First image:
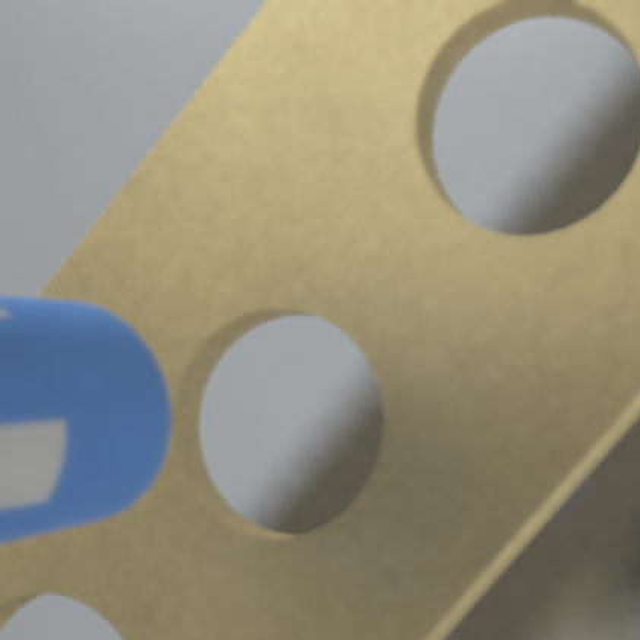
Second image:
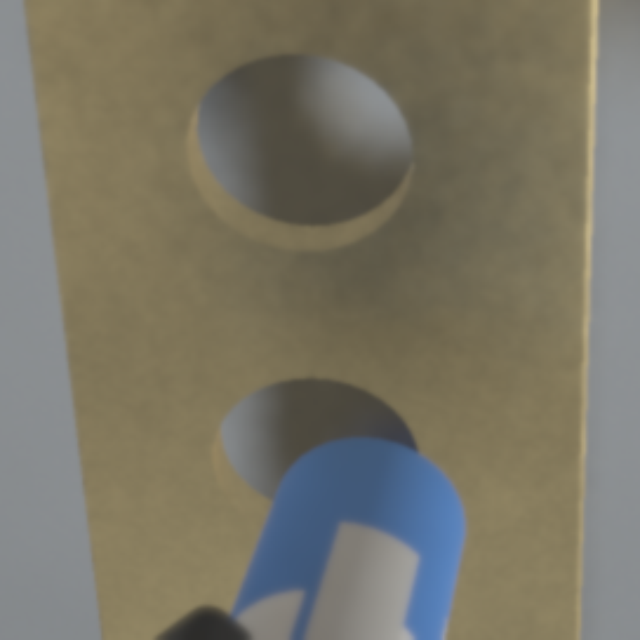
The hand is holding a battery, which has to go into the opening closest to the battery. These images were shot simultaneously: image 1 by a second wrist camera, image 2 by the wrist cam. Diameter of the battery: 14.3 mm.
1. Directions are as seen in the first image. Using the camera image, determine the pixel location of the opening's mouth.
[275, 423]
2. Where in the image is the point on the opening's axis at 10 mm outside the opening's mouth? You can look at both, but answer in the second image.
[298, 552]
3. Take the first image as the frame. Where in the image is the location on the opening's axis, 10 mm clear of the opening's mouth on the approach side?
[196, 415]
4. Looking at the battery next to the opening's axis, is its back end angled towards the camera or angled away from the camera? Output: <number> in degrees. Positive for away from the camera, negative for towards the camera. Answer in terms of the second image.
-4
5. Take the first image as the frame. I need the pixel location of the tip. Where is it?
[74, 412]
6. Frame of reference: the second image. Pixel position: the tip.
[370, 516]
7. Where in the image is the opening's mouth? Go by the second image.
[316, 462]
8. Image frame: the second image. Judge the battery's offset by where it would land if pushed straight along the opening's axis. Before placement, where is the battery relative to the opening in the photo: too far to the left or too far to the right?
It's too far to the right.
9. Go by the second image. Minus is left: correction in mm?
-4.9 mm
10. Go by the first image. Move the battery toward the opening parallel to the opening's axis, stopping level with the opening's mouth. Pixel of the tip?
[182, 421]
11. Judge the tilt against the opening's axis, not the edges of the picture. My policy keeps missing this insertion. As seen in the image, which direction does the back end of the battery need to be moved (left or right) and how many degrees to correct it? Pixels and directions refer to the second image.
Right, 5 degrees
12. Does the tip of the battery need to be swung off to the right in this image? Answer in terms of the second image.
No.
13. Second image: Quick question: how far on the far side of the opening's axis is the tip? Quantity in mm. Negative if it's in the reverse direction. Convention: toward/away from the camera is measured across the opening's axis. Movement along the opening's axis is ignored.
-5.9
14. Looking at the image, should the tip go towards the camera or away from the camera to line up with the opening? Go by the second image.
Away
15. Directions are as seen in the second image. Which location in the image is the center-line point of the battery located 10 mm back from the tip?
[343, 611]
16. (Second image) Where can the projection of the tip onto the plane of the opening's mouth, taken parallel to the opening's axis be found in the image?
[385, 414]
